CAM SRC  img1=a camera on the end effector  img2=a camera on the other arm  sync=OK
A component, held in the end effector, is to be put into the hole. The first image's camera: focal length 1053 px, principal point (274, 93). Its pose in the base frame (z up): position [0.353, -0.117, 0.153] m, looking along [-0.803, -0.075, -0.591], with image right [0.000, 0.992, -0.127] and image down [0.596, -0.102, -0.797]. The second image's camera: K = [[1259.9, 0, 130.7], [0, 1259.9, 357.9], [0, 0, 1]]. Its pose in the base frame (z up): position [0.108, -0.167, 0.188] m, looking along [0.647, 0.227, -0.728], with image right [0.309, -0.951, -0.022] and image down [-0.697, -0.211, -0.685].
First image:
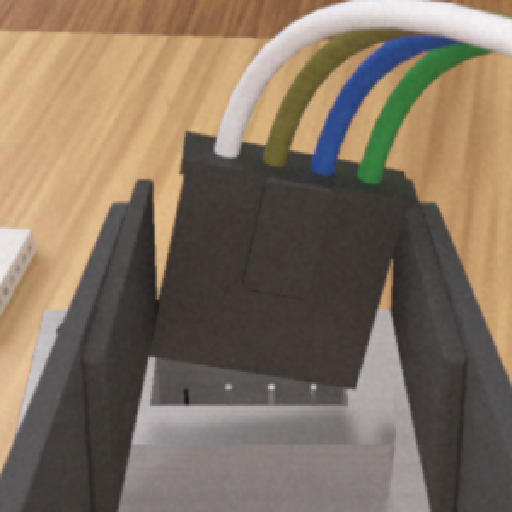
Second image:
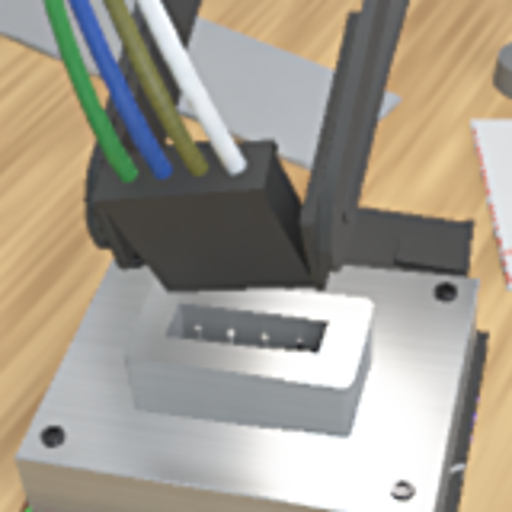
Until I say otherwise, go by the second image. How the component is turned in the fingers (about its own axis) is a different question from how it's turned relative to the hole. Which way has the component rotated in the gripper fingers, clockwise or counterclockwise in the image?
Counterclockwise
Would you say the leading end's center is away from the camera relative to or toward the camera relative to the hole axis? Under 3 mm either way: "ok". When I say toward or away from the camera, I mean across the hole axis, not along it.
Away
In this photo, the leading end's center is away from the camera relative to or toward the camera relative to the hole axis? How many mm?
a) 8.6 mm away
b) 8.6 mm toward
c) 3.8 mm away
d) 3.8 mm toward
c
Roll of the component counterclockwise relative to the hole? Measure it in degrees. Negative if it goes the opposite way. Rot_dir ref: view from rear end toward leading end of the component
0
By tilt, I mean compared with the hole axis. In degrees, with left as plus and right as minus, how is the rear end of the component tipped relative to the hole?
+17°
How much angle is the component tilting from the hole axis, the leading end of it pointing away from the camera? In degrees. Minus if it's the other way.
+13
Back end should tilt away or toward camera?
away
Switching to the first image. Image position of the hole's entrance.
(249, 380)
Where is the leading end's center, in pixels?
(252, 355)
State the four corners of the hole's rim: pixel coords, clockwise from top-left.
(155, 355), (345, 355), (348, 406), (149, 406)
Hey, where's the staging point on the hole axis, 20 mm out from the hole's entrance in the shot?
(247, 280)
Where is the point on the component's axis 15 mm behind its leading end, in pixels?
(276, 256)
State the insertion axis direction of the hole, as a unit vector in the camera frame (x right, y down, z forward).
[0.00, 0.80, 0.60]
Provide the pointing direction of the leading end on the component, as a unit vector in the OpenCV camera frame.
[-0.21, 0.92, 0.32]
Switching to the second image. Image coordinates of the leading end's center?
(245, 270)
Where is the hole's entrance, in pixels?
(247, 328)
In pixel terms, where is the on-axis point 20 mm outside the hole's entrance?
(237, 238)
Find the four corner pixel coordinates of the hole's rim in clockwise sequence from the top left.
(179, 302), (331, 320), (320, 355), (164, 336)
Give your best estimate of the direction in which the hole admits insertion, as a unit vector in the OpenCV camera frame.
[0.14, 0.71, 0.69]
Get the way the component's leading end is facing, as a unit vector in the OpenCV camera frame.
[0.42, 0.48, 0.77]
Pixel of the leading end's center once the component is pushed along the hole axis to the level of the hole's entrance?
(249, 312)
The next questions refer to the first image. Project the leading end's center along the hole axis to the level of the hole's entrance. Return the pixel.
(253, 402)
